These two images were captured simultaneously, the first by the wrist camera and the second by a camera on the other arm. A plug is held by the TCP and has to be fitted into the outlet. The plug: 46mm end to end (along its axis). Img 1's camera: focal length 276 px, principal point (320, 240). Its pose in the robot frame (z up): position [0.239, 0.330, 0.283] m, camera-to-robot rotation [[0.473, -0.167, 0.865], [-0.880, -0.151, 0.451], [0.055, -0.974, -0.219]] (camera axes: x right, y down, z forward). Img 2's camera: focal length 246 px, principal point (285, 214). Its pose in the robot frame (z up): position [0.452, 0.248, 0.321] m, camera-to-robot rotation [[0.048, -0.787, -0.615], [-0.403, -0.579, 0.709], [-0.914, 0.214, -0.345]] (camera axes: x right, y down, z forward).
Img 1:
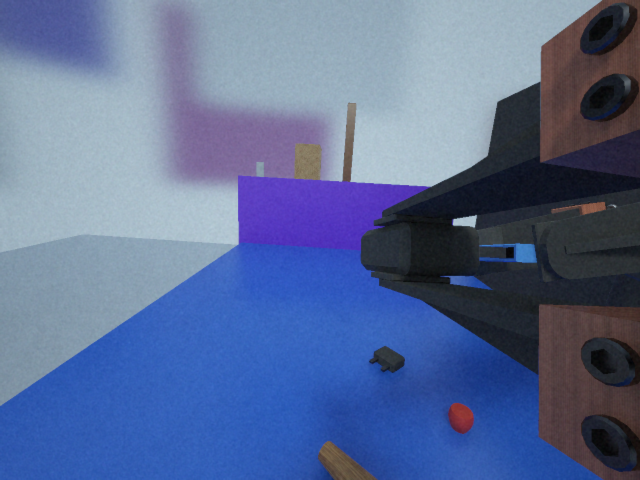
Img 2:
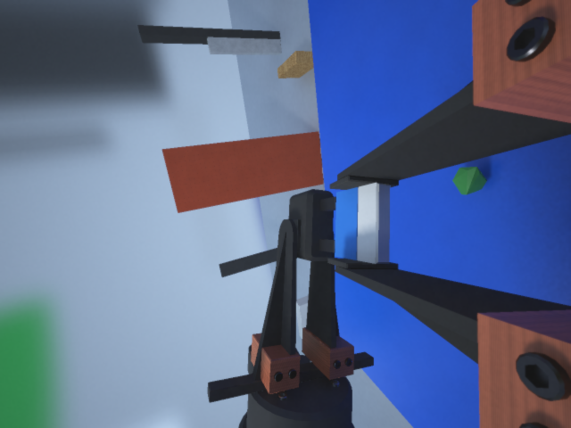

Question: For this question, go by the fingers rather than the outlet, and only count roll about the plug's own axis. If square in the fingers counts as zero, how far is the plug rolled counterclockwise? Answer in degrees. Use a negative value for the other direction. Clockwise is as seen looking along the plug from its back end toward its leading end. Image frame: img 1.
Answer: 0
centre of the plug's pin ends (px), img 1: (478, 252)
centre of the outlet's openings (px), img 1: (484, 253)
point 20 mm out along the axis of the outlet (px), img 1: (442, 251)
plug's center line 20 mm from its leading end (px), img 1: (436, 251)
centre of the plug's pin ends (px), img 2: (337, 224)
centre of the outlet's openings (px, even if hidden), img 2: (341, 224)
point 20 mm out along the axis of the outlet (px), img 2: (320, 225)
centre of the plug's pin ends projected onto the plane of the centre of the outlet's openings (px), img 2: (341, 224)
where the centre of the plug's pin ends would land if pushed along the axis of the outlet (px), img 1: (484, 253)
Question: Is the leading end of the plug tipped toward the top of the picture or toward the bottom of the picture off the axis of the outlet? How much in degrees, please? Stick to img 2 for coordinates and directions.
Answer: 0°
